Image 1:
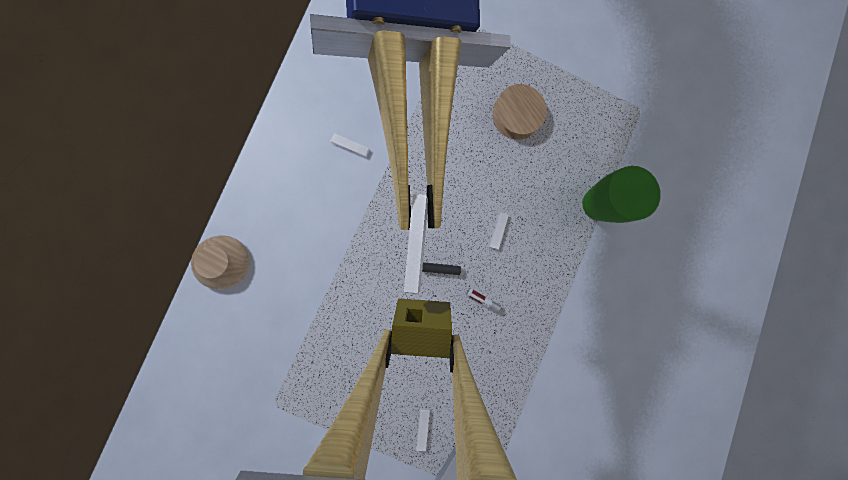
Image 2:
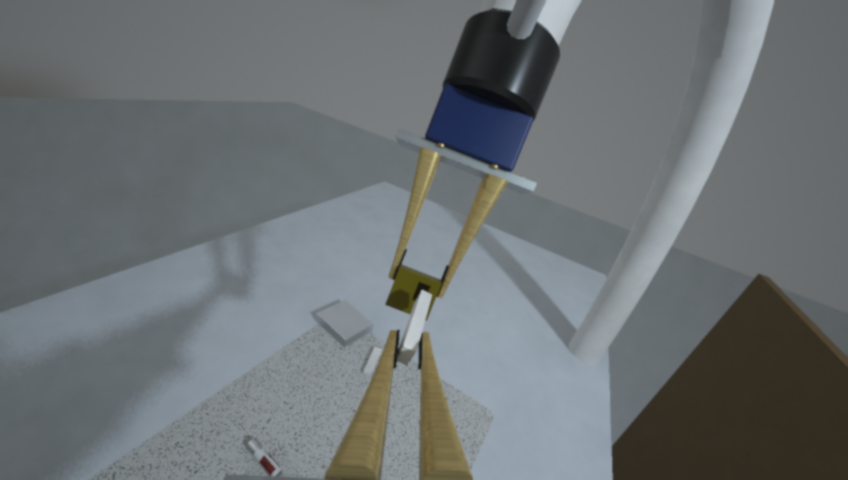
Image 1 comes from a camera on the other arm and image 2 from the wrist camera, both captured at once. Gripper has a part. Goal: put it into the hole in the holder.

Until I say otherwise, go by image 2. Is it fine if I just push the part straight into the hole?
No. Swing the part's back end 10° right and 22° up in the image, pivoting on its tip. Turn it 6° counterclockwise, as seen from its back end. Shift the part 1.6 mm left and 0.8 mm up in the image. Then slide it straight in.
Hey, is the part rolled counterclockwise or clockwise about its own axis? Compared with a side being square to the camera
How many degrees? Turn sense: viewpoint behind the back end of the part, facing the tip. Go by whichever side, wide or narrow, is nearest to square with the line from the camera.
10° clockwise
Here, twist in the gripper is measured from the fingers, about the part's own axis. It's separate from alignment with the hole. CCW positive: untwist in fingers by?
+21°
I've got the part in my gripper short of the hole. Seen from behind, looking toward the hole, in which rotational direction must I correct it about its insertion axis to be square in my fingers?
Counter-clockwise
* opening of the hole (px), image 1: (414, 314)
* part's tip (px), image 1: (412, 292)
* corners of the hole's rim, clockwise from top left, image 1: (408, 307), (422, 308), (421, 321), (406, 320)
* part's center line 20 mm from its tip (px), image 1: (416, 250)
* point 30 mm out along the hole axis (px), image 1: (418, 257)
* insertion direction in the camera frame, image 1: [-0.07, 0.94, 0.34]
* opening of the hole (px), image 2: (420, 293)
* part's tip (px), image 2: (423, 298)
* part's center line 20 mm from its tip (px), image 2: (416, 320)
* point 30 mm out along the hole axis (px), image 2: (419, 304)
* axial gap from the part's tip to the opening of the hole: 11.7 mm
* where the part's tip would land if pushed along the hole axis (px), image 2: (423, 294)
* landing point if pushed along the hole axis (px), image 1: (410, 314)
